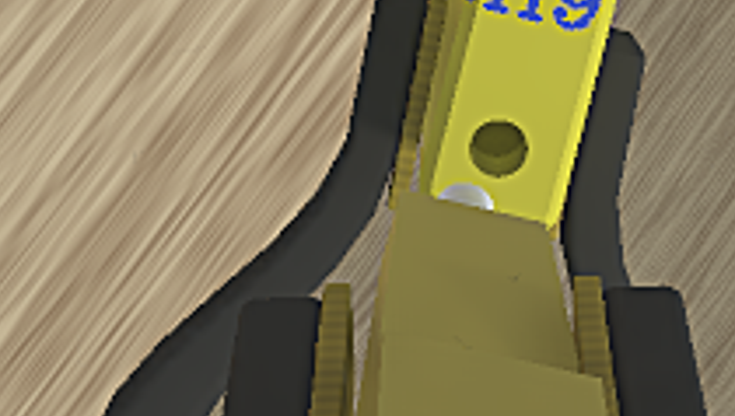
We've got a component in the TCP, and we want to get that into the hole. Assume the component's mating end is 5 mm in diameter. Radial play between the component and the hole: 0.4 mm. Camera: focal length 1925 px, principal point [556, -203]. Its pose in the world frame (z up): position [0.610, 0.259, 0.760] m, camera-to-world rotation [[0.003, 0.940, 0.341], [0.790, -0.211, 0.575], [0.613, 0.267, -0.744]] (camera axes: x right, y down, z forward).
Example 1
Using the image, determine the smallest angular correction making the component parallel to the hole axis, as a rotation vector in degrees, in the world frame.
[0, -5, -3]

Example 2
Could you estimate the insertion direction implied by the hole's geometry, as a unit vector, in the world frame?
[0.26, 0.55, -0.79]

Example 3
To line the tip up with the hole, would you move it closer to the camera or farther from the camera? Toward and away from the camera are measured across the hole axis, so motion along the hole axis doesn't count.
farther

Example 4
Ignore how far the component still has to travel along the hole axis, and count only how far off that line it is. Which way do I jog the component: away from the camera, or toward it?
away

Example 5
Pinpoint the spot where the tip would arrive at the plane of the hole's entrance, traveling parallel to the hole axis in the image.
[462, 128]

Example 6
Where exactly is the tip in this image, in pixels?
[463, 206]

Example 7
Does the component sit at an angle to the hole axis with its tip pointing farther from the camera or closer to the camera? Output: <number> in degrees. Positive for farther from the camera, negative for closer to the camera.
-5

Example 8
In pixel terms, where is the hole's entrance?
[498, 148]

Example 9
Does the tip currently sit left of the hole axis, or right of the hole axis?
left

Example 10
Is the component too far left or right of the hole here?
left

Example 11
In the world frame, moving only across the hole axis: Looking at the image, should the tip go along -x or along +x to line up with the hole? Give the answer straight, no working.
+x

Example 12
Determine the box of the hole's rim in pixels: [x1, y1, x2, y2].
[469, 120, 527, 177]

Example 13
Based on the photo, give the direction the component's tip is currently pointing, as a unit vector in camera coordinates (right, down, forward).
[-0.06, -0.18, 0.98]

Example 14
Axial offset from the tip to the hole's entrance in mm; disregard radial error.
25 mm
